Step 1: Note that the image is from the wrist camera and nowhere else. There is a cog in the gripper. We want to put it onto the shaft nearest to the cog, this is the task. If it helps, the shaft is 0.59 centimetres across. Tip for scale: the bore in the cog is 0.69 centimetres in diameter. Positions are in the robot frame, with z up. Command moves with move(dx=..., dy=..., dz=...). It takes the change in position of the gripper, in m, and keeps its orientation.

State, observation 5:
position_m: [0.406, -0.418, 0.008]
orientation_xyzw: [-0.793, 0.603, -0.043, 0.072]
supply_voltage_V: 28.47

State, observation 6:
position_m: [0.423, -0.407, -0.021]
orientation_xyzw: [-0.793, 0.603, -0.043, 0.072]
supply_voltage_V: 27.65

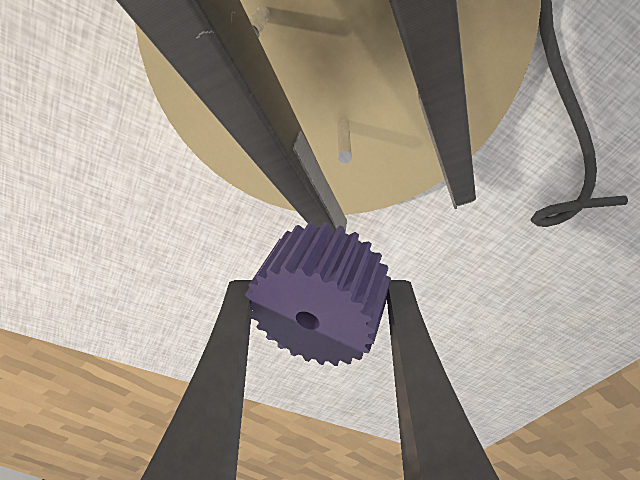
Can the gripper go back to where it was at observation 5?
move(dx=-0.017, dy=-0.011, dz=0.029)
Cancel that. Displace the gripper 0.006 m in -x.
move(dx=-0.006, dy=0.000, dz=0.000)
